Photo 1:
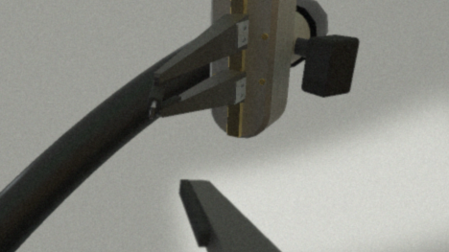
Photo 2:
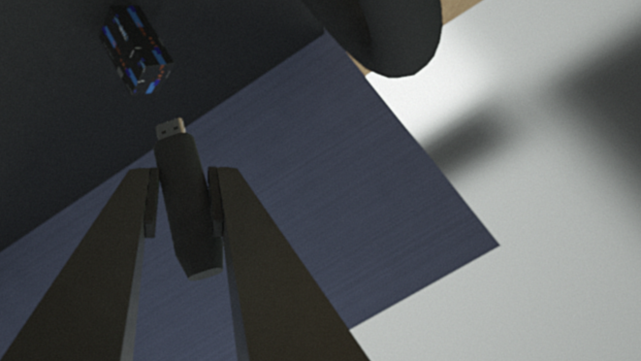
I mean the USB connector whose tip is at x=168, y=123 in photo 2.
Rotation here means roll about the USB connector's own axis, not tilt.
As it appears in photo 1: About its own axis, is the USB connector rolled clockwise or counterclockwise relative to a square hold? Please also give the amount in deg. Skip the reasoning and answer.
clockwise, 16°
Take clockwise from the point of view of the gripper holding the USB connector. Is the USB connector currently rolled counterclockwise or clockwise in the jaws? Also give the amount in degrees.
counterclockwise, 16°
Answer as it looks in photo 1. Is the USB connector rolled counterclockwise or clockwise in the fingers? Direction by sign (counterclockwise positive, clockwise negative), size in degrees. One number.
-16
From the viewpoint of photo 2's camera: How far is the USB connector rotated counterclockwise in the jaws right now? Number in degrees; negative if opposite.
16
